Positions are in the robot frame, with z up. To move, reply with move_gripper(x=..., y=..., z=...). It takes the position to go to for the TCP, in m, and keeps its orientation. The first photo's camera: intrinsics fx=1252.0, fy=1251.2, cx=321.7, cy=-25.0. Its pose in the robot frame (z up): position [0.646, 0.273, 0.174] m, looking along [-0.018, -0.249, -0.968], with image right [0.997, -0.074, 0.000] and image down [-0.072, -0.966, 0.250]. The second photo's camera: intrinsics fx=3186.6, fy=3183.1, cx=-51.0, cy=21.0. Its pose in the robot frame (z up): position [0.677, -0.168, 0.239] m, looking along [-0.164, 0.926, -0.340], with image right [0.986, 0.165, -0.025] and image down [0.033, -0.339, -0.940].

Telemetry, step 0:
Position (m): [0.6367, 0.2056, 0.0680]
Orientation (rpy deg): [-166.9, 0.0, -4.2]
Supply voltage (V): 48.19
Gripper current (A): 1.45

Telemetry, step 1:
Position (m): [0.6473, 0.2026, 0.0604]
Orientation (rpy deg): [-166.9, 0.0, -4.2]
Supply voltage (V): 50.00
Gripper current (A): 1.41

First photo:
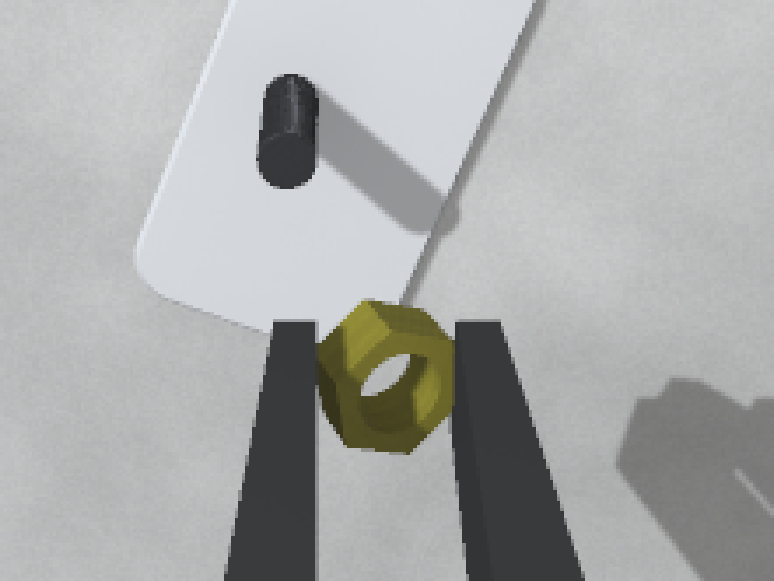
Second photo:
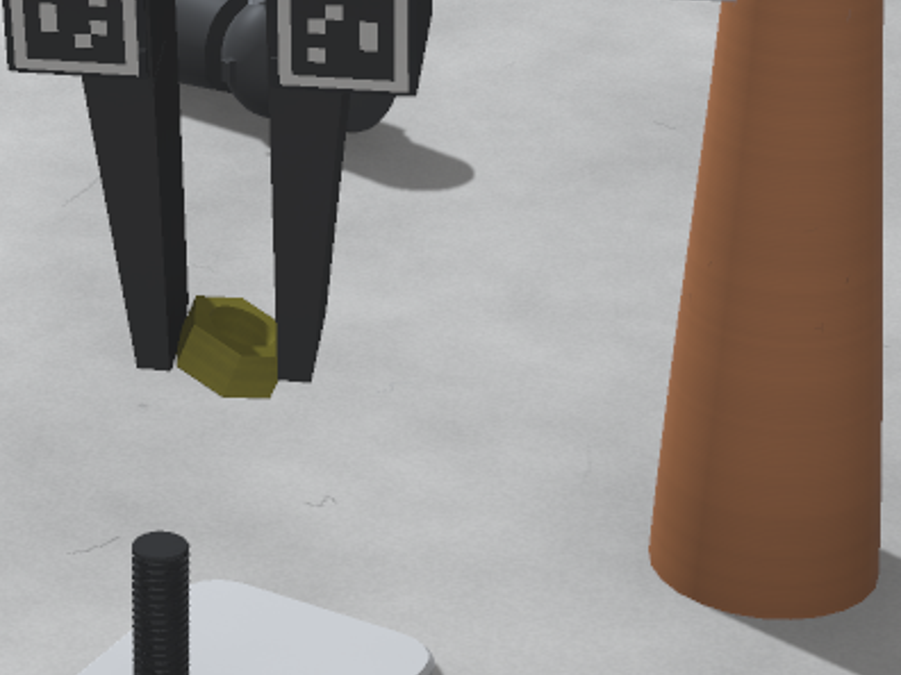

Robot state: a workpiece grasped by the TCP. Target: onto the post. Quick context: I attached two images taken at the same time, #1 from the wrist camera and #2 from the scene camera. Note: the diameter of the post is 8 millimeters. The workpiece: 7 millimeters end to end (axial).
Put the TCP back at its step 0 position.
move_gripper(x=0.6367, y=0.2056, z=0.0680)
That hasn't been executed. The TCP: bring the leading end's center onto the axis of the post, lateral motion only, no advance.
move_gripper(x=0.6382, y=0.2120, z=0.0604)
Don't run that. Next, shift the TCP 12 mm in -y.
move_gripper(x=0.6473, y=0.1906, z=0.0604)
